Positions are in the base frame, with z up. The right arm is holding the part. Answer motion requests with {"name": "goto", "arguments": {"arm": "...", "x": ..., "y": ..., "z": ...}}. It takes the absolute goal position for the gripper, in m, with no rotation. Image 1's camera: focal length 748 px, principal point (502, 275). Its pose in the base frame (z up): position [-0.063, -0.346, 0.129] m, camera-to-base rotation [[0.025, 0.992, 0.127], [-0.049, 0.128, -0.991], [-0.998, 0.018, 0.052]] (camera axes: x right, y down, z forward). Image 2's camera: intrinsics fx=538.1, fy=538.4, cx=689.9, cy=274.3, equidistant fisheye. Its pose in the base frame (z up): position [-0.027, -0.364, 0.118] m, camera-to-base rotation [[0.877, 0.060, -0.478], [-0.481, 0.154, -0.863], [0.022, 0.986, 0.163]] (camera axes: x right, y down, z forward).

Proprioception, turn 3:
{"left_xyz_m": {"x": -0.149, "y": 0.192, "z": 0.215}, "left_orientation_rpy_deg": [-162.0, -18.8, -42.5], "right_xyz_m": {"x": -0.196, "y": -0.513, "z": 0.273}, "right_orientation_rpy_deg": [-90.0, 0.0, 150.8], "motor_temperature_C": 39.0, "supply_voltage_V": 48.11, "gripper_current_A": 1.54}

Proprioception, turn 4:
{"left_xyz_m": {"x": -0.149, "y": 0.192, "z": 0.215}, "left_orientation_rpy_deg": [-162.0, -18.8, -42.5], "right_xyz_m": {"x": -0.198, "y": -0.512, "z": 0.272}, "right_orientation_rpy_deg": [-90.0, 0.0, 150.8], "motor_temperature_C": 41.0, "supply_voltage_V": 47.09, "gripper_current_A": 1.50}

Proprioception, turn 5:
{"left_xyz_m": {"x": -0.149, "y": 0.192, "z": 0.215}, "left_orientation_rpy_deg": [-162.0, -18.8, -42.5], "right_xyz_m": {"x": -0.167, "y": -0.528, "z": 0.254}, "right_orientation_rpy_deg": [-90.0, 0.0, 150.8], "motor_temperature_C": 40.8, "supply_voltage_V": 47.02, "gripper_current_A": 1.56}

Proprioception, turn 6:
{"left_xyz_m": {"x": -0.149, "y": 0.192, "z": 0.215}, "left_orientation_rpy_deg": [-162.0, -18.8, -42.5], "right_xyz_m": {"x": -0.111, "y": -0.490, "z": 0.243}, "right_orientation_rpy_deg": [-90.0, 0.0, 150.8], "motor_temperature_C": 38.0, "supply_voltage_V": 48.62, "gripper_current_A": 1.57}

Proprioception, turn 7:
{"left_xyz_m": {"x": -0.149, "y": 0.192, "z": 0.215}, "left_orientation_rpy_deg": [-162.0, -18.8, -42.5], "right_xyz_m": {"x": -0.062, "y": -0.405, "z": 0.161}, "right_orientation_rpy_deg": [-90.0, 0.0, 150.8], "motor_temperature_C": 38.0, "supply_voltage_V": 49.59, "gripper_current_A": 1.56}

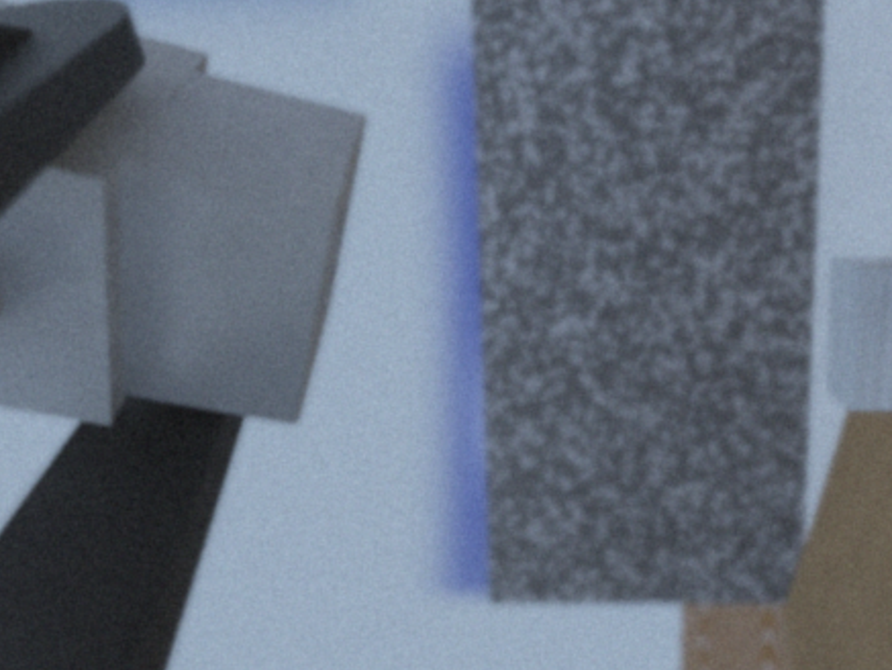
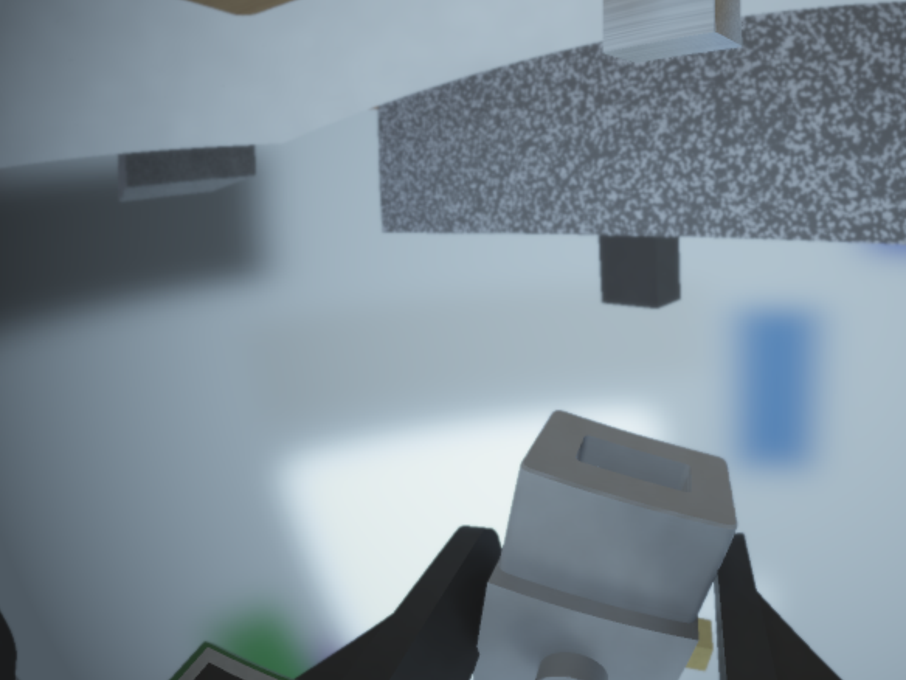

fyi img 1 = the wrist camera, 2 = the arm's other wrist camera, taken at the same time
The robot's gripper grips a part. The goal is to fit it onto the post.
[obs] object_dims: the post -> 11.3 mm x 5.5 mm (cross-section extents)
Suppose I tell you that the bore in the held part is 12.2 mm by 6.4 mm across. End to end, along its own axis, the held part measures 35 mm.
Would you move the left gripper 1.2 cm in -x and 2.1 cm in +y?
{"name": "goto", "arguments": {"arm": "left", "x": -0.161, "y": 0.213, "z": 0.215}}
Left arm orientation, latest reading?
[-162.0, -18.8, -42.5]
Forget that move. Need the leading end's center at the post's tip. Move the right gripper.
{"name": "goto", "arguments": {"arm": "right", "x": -0.056, "y": -0.405, "z": 0.120}}
